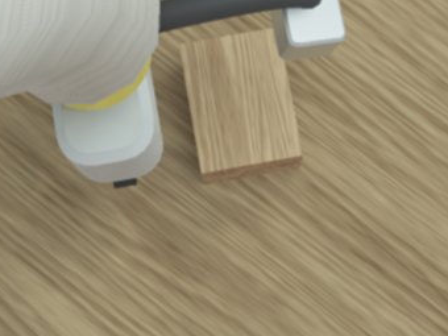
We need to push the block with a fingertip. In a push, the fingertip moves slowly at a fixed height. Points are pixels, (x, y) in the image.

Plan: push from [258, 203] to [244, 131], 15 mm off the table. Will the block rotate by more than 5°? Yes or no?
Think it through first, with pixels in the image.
In the image, it goes mostly up.
The center of mass is at [240, 107].
The push's line passes through the center of mass.
Pushing up, through the center of mass, slides it with almost no turn.
Answer: No
